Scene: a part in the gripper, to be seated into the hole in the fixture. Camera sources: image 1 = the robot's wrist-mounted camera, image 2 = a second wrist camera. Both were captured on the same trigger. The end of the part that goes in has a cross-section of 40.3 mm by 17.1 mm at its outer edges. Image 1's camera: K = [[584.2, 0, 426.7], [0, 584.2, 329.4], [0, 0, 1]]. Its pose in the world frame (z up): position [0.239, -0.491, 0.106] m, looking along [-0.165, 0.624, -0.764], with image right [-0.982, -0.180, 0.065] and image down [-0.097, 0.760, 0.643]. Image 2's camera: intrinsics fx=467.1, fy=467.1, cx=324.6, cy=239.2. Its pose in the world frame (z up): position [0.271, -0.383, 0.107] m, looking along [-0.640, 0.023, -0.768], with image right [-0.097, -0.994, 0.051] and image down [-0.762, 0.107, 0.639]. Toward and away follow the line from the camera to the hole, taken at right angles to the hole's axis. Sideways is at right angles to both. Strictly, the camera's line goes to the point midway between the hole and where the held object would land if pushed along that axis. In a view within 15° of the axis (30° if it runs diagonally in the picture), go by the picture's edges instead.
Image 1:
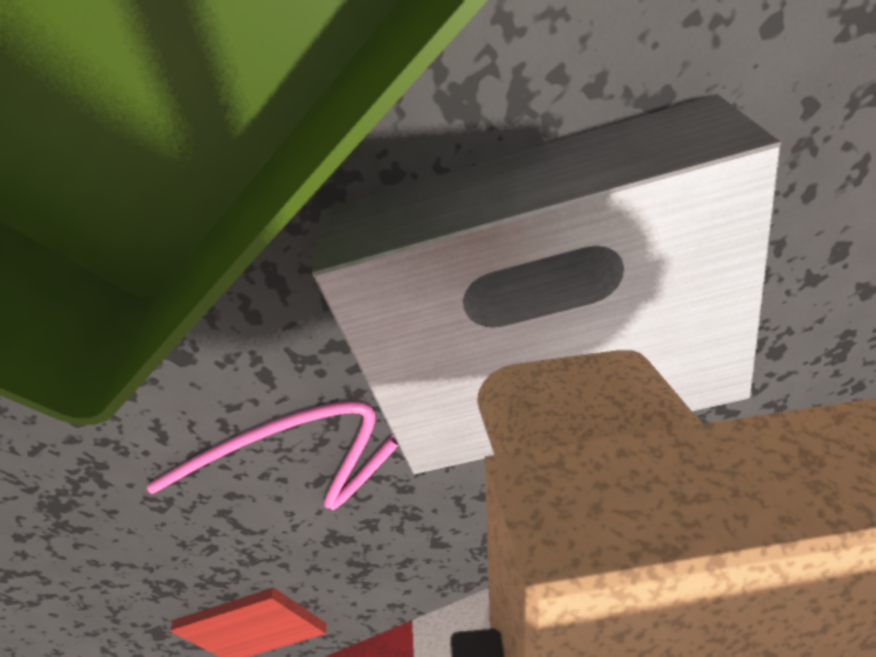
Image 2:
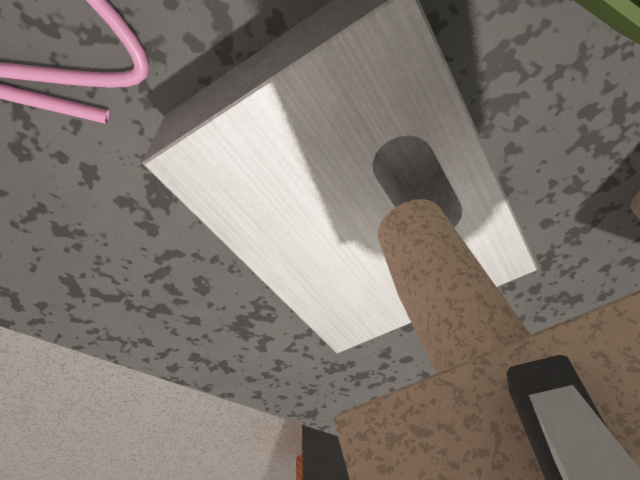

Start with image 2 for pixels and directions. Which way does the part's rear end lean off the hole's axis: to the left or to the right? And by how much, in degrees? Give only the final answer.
10 degrees right
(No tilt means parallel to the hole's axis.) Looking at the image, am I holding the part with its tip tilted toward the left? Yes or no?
Yes
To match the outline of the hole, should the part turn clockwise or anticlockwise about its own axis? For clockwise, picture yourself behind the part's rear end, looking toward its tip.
Anticlockwise
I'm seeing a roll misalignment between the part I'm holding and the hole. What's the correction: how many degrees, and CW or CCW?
13° CCW
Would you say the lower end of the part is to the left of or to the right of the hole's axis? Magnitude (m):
0.0061 m left
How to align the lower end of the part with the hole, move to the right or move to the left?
Right
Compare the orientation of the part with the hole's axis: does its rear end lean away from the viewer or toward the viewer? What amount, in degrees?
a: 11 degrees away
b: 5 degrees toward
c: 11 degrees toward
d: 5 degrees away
d
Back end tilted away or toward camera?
away
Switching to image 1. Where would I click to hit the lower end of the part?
(565, 388)
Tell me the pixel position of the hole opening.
(542, 288)
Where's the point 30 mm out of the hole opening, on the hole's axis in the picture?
(572, 370)
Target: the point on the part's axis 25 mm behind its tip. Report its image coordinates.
(610, 466)
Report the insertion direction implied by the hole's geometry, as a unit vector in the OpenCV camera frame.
[-0.07, -0.64, 0.76]
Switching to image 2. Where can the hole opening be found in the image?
(419, 190)
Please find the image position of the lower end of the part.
(418, 257)
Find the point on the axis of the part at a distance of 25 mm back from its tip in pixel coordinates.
(461, 331)
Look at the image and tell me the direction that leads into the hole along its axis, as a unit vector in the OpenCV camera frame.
[-0.05, -0.64, 0.77]
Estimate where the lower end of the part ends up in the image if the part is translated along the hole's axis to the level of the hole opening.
(399, 194)
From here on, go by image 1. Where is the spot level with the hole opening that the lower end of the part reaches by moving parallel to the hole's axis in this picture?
(537, 307)
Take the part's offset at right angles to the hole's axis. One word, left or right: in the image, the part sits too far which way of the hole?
left
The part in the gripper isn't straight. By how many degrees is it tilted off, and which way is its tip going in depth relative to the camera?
8°, tip away from the camera
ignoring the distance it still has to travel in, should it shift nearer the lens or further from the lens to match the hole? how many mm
nearer the lens, 5.5 mm
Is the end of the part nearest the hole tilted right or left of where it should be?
left
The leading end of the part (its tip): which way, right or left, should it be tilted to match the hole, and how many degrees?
Right, 7°
